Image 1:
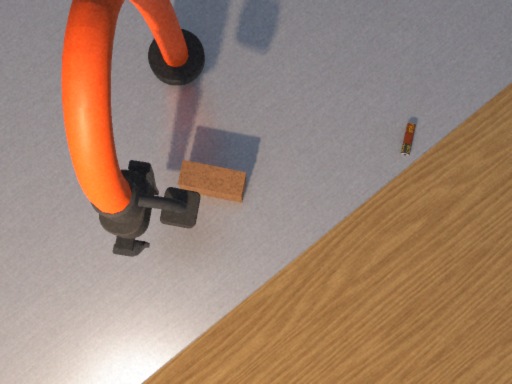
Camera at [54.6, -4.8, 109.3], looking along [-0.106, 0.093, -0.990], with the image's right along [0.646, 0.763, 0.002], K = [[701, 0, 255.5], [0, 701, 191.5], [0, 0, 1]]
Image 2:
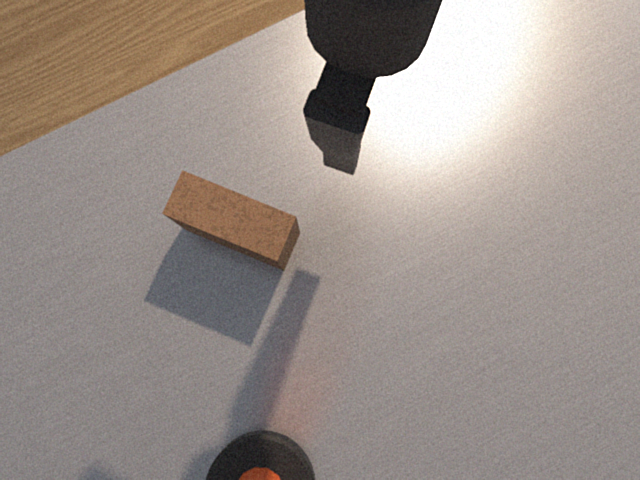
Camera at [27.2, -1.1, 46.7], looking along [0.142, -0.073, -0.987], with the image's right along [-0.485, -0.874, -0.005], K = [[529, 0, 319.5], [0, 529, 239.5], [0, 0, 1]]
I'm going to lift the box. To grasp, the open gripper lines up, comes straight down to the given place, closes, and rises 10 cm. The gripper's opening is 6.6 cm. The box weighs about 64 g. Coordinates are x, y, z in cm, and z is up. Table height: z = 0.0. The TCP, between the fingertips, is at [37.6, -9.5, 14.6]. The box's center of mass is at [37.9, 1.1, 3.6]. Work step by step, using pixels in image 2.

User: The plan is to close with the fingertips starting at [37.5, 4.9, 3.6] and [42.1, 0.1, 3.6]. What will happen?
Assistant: Open fingertips: [199, 249] and [225, 175]
Their height above the table: 3.6 cm
Way in: clear.
The fingers overlap it by 3.7 cm from their tips.
Width at the pads: 3.8 cm
Once gripped, the pads press on it head-on.
Weight: about 64 g
Center of mass: [236, 224], 2.3 cm horizontally from the middle of where it's gripped
The pads can hold that.
Answer: It's held firmly, and lifts cleanly.
